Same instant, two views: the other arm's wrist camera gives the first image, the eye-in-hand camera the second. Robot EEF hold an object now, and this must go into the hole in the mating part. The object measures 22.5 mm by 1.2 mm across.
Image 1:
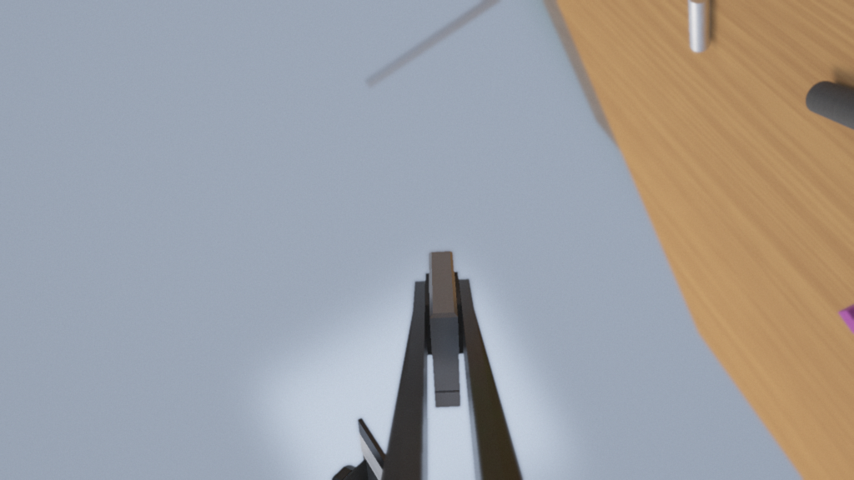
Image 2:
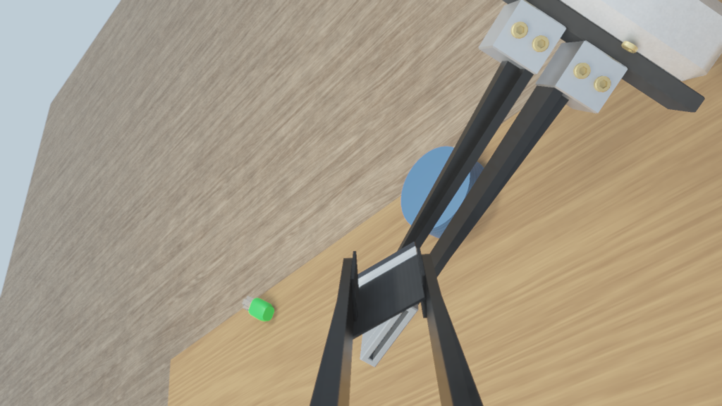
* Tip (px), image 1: (378, 446)
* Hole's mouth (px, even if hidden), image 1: (446, 370)
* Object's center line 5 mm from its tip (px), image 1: (379, 463)
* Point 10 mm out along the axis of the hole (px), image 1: (447, 399)
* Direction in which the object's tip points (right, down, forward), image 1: [-0.05, -0.90, -0.43]
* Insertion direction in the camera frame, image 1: [-0.05, -0.86, -0.50]
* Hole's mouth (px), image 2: (388, 335)
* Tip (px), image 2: (384, 260)
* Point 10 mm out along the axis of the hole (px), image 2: (387, 354)
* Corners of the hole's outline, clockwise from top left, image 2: (404, 310), (408, 312), (372, 360), (368, 358)
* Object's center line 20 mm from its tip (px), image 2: (385, 289)
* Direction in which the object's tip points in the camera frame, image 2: [0.02, -0.31, 0.95]
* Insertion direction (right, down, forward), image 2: [0.06, -0.37, 0.93]
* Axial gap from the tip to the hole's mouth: 1.0 mm
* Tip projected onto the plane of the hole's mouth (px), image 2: (384, 259)
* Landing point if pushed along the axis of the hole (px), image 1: (377, 443)
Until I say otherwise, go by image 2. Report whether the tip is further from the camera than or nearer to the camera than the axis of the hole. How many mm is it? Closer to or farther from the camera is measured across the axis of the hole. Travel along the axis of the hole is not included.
Nearer, 28.7 mm
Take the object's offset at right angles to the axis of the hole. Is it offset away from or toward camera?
Toward
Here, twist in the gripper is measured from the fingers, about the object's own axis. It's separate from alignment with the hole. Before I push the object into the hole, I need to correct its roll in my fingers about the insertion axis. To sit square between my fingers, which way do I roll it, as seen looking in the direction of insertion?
Clockwise
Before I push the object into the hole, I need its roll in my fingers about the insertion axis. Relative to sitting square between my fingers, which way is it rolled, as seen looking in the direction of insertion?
Counterclockwise
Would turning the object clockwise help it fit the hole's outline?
No.
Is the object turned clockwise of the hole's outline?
Yes.
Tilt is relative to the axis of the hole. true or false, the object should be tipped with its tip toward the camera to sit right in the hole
true
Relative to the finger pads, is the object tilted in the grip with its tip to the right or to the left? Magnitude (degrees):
0.0 degrees
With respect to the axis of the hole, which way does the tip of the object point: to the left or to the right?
Left
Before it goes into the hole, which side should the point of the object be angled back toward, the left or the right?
It should be angled back toward the right.
